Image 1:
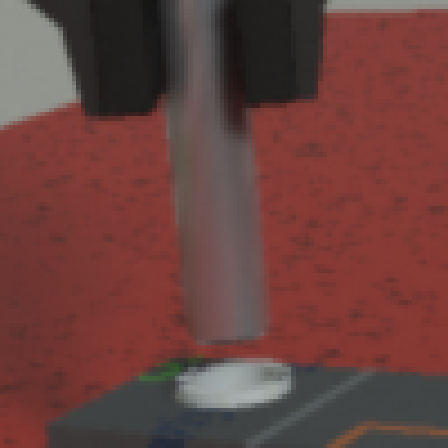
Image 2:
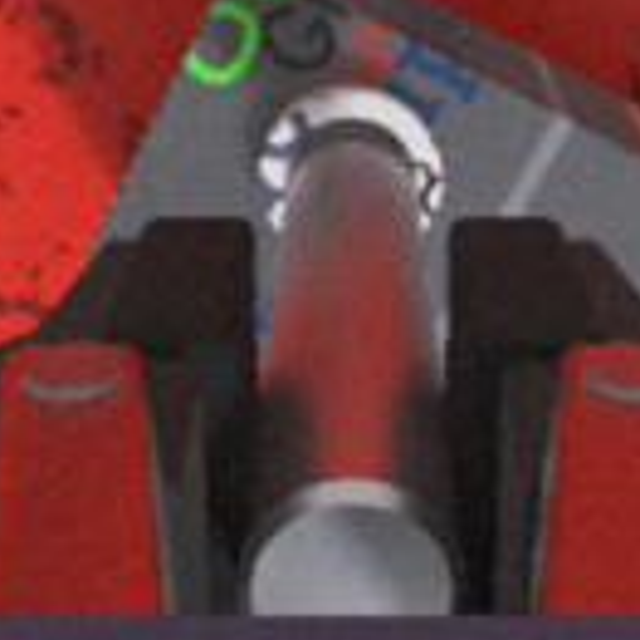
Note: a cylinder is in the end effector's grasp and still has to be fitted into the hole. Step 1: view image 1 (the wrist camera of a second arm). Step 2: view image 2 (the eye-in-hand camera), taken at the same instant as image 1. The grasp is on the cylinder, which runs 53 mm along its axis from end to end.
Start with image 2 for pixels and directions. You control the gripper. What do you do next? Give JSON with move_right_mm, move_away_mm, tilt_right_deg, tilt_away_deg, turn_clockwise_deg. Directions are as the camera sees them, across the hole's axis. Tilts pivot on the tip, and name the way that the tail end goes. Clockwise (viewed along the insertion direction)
{"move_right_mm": -0.1, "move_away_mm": 0.0, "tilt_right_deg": 0, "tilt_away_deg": 0, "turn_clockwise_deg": 0}
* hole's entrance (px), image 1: (232, 376)
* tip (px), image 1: (229, 334)
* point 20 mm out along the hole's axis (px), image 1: (219, 237)
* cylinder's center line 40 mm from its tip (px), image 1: (201, 48)
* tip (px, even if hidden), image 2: (351, 205)
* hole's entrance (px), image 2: (350, 180)
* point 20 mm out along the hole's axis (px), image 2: (350, 272)
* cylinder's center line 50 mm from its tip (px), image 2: (351, 559)
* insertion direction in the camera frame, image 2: [0.00, -0.25, 0.97]
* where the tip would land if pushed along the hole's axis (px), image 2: (351, 180)
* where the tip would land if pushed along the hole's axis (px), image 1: (233, 376)
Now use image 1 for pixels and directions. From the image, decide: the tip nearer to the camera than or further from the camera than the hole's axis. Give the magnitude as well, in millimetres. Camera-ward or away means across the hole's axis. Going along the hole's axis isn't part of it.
0 mm
